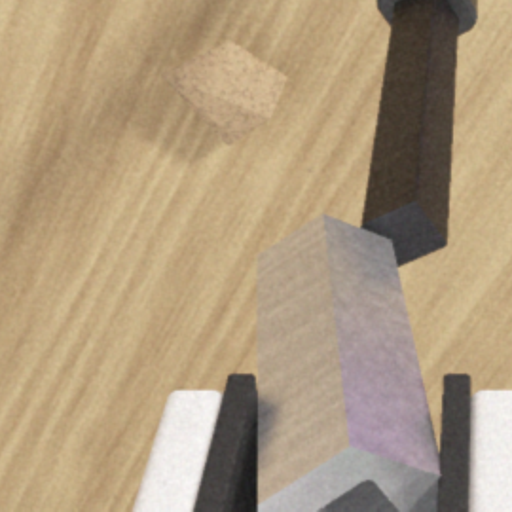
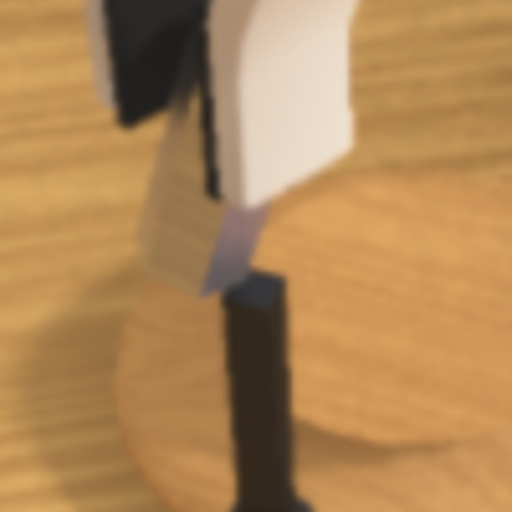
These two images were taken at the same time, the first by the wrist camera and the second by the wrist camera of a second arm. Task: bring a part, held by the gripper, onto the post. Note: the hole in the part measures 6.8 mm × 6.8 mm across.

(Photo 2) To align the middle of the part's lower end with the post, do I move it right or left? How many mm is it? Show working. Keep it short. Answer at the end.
Leading end at [190, 257], post at [253, 286]
Gap along the axis ≈ 2.0 mm
Pushed straight on, it lands at [191, 269]
Its miss has a component of 60.9 px left
Scale that way ≈ 8.28 px/mm
Offset = 60.9 / 8.28 = 7.4 mm
So: 7.4 mm right

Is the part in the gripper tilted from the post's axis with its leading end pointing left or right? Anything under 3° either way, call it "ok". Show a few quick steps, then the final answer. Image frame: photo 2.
Leading end at [190, 257]
10 mm back along its center line: [208, 196]
If it were straight, that would be at [184, 193]
The difference has a component of 23.7 px right
At about 8.55 px/mm, that's 23.7 / 8.55 = 2.8 mm
Its rear end leans asin(2.8 / 10) = 16° that way, so its leading end points left
So: left

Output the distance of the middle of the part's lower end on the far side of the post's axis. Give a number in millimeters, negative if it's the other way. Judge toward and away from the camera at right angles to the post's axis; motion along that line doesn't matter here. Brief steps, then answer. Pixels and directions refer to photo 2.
Photo 2: leading end at [190, 257], post at [253, 286]
Photo 1: leading end at [327, 279], post at [404, 235]
Let g be the gap along the axis, d the offset away from photo 2's camera, and s the offset to the right in photo 2
s ≈ -7.4 mm
In photo 2 it looks 4.0 mm out along the axis: 0.73 g + 0.68 d + 0.01 s = 4.0
In photo 1 it looks 4.7 mm out along the axis: 0.66 g - 0.36 d - 0.65 s = 4.7
Solving: g = 2.0 mm, d = 3.9 mm
So: 3.9
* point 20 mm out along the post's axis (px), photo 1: [387, 402]
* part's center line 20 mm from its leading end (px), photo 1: [341, 412]
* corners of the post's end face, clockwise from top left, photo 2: [239, 264], [287, 275], [268, 310], [219, 298]
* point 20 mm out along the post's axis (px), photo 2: [246, 156]
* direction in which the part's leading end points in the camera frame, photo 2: [-0.23, 0.61, 0.75]
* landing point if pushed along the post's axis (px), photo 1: [329, 265]

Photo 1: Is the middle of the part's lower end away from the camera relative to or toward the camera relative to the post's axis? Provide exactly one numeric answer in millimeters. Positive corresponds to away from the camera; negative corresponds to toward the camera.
4.9

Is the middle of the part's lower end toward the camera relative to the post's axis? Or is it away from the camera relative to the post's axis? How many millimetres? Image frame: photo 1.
4.9 mm away
